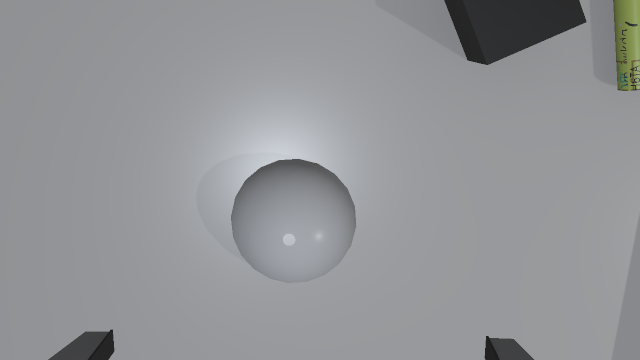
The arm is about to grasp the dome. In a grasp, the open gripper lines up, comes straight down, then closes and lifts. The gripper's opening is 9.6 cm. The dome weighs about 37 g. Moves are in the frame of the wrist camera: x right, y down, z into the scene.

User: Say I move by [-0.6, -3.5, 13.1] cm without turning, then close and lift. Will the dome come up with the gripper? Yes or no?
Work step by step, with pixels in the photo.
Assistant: Open fingertips: [192, 194] and [399, 196]
Their height above the table: 1.9 cm
Way in: clear.
The fingers overlap it by 0.8 cm from their tips.
They meet a corner or a slope.
That's too steep for friction to hold.
Answer: No

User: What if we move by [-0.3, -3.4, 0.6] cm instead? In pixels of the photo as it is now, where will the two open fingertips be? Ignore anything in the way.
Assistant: [110, 209] and [468, 213]

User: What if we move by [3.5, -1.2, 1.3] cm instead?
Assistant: [253, 286] and [599, 291]

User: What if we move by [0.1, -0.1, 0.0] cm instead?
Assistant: [118, 336] and [490, 343]
